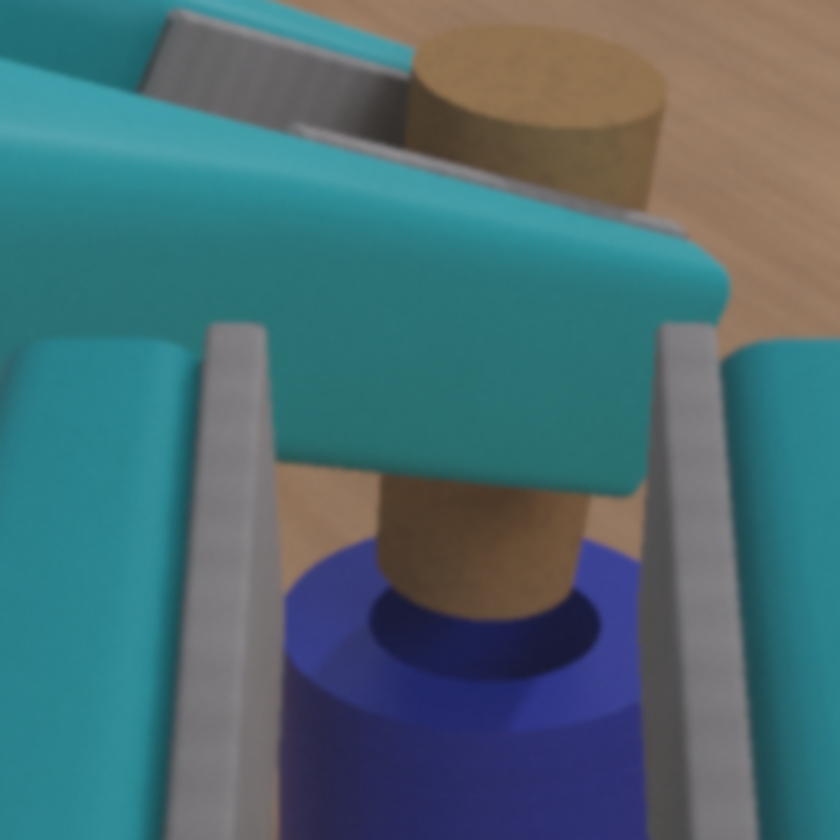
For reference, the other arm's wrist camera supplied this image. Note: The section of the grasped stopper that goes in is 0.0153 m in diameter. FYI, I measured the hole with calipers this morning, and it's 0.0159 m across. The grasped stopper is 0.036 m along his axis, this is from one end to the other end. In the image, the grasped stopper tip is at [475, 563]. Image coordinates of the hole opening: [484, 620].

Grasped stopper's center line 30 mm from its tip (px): [528, 161]
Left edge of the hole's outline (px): [368, 617]
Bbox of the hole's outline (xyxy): [368, 564, 601, 681]
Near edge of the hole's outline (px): [483, 681]
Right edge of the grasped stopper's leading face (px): [575, 573]
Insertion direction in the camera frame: [-0.02, 0.94, 0.34]
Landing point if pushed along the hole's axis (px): [473, 618]

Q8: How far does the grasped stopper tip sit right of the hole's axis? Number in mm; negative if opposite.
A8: -0.7

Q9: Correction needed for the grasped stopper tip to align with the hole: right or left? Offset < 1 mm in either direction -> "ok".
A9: ok

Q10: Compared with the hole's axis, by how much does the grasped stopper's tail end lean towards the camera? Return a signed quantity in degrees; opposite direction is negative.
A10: +3.5

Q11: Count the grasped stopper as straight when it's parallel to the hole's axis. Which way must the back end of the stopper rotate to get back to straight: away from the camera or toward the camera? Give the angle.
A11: Away from the camera, 3.5°

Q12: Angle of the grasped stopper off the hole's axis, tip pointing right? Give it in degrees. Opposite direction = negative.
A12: -5.1

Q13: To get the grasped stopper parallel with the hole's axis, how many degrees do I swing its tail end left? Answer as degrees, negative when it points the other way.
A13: +5.1
